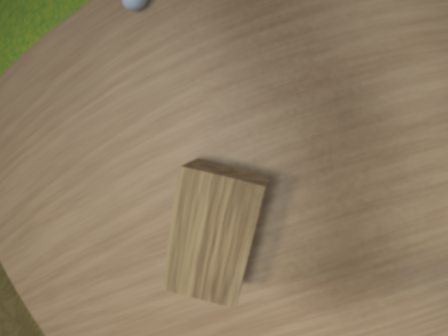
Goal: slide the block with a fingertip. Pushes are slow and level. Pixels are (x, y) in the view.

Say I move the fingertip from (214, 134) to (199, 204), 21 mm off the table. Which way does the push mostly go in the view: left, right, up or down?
down

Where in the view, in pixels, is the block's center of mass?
(215, 231)

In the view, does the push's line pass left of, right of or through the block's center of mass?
Left of it

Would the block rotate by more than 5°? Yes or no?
Yes
